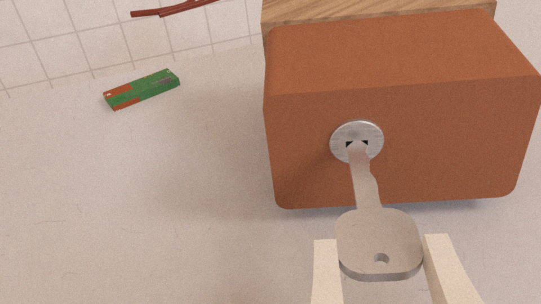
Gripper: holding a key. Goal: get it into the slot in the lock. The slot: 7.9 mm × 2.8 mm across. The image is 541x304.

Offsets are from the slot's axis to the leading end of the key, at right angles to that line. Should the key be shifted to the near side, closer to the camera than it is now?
No

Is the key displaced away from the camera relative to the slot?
No

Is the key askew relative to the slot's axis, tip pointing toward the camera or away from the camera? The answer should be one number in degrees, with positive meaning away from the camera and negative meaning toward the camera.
0.0

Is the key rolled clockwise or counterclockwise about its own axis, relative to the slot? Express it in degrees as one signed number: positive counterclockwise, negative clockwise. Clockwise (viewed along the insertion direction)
0.0

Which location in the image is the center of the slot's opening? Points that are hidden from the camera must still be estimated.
(356, 143)

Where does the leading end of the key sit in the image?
(357, 143)

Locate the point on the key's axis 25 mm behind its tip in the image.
(367, 193)

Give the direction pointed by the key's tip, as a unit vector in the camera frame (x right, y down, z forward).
[0.02, -0.63, 0.78]

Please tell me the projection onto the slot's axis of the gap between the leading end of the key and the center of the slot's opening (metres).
0.0027

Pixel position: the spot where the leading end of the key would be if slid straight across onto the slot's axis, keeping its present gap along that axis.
(357, 148)

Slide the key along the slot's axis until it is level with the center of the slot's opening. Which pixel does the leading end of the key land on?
(356, 138)

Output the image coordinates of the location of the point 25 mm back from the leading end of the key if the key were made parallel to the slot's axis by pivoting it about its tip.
(367, 193)
